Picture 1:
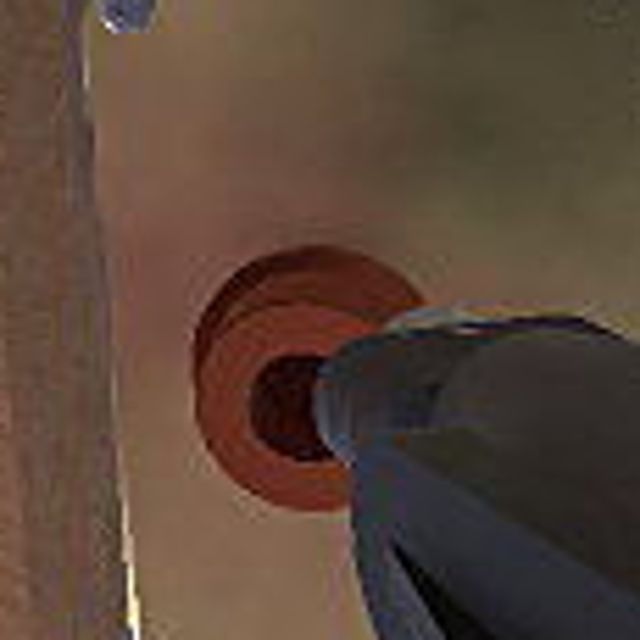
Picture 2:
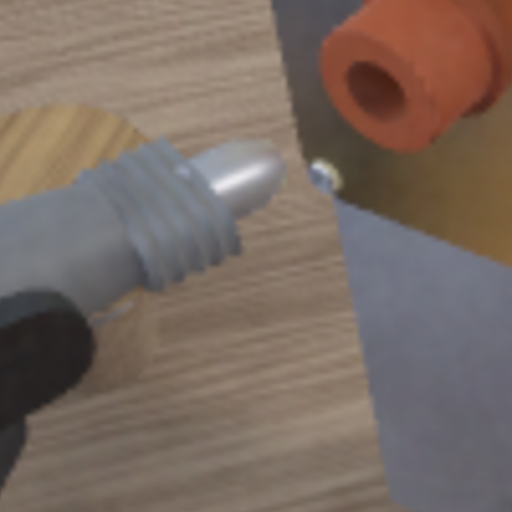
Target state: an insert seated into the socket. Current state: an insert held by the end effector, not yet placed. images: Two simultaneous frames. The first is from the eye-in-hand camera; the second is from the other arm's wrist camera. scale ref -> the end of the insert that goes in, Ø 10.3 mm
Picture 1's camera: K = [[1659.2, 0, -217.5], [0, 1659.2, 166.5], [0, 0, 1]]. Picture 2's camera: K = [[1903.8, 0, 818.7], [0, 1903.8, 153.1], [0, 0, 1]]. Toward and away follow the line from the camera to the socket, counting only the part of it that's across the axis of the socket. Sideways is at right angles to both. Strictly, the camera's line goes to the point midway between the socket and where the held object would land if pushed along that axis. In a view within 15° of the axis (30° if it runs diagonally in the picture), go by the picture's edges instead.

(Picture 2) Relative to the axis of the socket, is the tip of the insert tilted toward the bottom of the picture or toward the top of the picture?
down
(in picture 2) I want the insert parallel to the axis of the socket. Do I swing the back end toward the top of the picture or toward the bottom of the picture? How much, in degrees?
16 deg down
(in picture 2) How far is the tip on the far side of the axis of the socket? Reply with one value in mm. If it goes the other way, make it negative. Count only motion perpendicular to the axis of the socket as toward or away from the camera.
12.5
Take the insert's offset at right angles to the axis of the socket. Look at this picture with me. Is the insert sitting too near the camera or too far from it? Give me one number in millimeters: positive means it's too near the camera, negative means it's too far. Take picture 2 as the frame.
-12.5 mm
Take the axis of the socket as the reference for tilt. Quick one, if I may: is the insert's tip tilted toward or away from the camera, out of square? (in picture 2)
Toward
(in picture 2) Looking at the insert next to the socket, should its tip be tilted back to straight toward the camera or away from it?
Its tip should be tilted back away from the camera.
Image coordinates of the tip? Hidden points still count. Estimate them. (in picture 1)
(410, 354)
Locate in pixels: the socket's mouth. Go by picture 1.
(305, 407)
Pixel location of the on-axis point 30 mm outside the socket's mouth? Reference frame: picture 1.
(272, 520)
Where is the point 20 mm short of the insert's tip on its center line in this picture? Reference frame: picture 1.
(513, 422)
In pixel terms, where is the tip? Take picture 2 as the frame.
(276, 160)
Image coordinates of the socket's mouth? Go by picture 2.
(377, 92)
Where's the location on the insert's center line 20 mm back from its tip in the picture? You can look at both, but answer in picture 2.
(142, 220)
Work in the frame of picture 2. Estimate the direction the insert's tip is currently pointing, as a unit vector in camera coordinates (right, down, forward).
[0.75, -0.40, 0.52]
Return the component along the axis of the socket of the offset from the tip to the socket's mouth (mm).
11.3
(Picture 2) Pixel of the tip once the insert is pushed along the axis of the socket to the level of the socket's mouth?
(328, 116)
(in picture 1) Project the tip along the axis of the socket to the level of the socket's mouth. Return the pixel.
(413, 321)
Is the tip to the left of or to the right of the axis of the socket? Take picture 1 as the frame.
right
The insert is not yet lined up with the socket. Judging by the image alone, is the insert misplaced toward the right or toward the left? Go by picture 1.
Toward the right
